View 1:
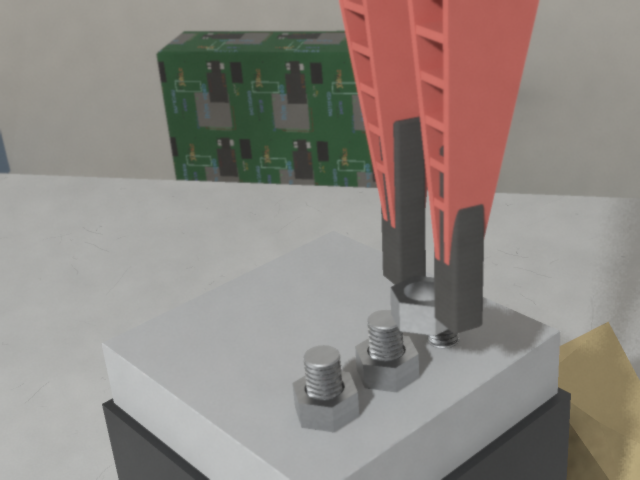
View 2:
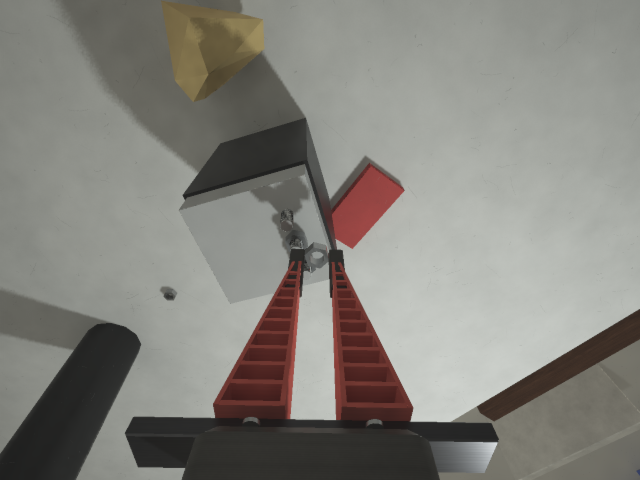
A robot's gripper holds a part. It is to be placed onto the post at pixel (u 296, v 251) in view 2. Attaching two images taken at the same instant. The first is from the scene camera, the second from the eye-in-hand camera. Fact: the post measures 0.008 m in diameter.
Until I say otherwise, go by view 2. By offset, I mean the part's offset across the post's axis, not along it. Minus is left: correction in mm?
-12.6 mm
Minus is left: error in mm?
12.6 mm
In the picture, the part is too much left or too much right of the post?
Too much right
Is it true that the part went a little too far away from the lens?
No
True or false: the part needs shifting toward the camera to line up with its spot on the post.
False
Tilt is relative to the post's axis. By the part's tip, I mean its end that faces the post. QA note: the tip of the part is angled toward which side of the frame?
Right
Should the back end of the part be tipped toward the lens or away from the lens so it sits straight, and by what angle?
Away from the lens, 2.9°
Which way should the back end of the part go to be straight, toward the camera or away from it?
Away from the camera, by 2.9°.
